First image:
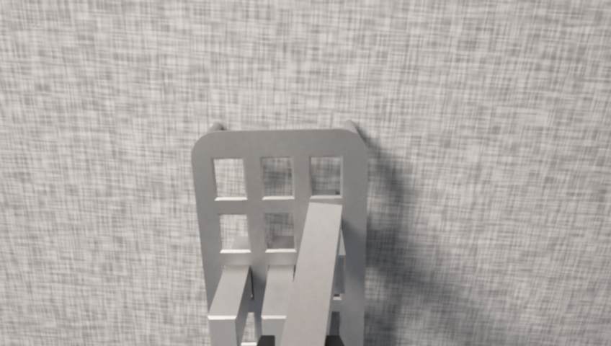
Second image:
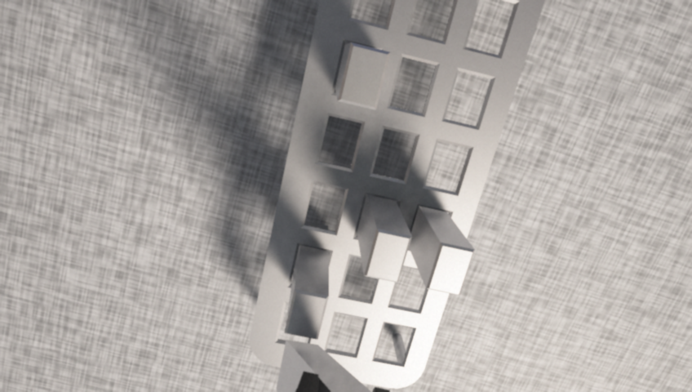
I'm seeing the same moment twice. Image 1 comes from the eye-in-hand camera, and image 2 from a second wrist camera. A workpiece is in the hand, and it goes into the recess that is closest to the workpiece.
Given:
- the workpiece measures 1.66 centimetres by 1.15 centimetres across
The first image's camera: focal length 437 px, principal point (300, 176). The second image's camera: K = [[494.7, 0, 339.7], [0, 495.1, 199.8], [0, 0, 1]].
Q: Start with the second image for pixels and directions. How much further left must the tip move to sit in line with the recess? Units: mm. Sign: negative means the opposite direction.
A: 2
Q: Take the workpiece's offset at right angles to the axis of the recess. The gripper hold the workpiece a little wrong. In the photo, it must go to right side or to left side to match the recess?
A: Left side
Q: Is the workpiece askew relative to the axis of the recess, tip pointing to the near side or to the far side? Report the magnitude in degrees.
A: 23° to the far side
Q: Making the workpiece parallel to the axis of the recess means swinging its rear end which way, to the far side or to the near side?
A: Far side
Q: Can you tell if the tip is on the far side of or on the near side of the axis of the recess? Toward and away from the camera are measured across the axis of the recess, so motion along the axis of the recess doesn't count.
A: Near side
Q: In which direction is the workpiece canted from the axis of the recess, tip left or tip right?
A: Left
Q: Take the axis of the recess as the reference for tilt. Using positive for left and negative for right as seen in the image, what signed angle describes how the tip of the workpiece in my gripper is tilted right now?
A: 12°
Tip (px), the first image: (326, 217)
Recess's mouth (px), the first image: (326, 177)
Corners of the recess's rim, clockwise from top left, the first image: (311, 158), (340, 157), (340, 196), (311, 196)
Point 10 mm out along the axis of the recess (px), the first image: (326, 185)
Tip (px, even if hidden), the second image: (296, 365)
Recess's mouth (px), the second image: (296, 325)
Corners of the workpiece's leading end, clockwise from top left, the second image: (287, 341), (314, 346), (306, 389), (278, 386)
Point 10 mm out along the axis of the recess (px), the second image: (295, 339)
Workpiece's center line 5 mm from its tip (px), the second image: (299, 369)
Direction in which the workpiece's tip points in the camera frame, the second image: [-0.27, 0.09, 0.96]
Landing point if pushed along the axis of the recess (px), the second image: (301, 317)
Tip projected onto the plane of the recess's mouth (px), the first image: (323, 186)
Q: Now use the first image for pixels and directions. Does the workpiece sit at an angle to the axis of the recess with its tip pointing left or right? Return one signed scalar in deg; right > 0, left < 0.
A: 11
